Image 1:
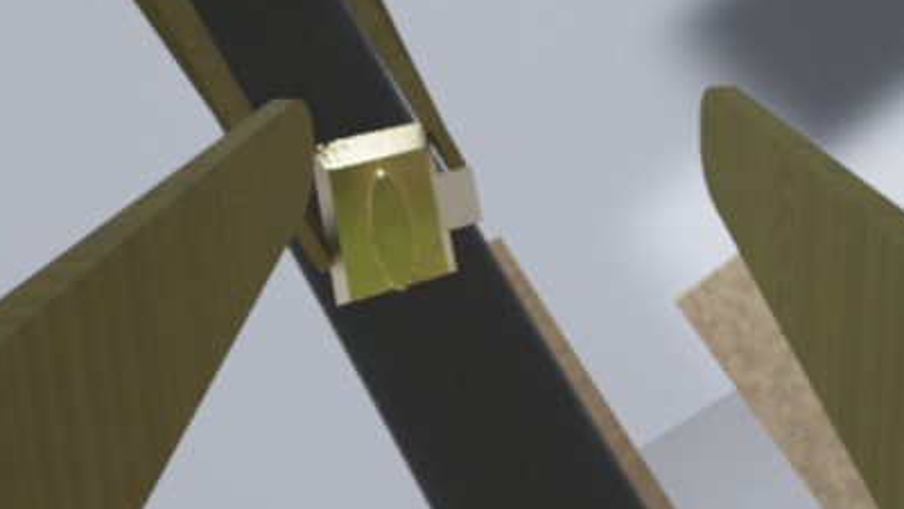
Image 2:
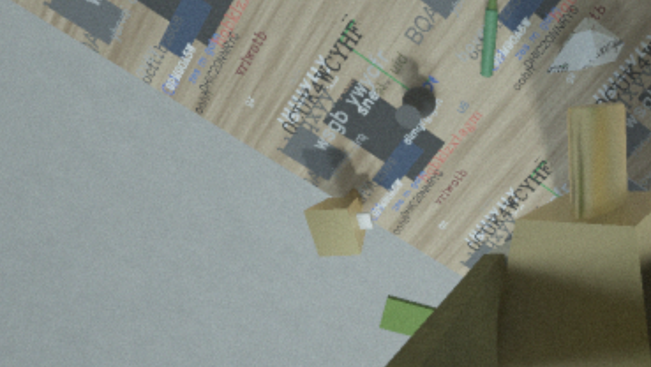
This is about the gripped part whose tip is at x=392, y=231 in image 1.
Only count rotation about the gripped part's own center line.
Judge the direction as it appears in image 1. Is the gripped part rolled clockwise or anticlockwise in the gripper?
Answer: clockwise
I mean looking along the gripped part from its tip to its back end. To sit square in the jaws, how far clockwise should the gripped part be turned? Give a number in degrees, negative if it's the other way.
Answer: -20
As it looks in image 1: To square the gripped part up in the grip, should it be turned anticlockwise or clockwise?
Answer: anticlockwise
